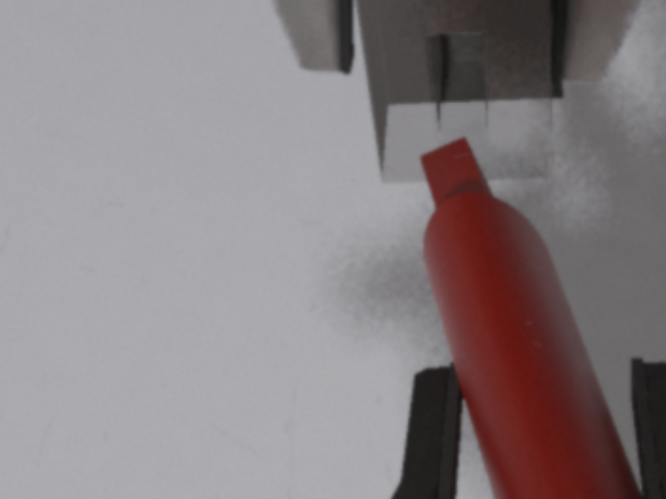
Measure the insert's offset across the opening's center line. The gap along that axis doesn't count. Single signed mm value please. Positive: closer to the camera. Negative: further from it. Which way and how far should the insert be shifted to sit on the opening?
6.2
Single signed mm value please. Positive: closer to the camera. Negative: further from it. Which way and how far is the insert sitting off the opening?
-6.2
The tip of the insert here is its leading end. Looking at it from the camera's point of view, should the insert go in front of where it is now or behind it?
front
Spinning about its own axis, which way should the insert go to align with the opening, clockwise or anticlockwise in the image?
It should go clockwise.
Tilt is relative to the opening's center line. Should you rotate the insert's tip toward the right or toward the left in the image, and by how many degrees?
Toward the right, 14°
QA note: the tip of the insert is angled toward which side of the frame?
Left
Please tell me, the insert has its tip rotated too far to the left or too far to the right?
Too far to the left.
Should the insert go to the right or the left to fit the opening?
It should go to the left.
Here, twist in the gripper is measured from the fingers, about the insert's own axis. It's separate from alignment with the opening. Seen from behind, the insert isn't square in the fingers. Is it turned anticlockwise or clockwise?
anticlockwise
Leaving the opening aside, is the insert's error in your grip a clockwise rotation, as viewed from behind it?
No
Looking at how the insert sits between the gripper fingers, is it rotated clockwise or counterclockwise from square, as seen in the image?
Counterclockwise
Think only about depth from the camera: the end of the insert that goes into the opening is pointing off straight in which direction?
Away from the camera
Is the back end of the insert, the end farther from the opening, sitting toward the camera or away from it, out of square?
Toward the camera
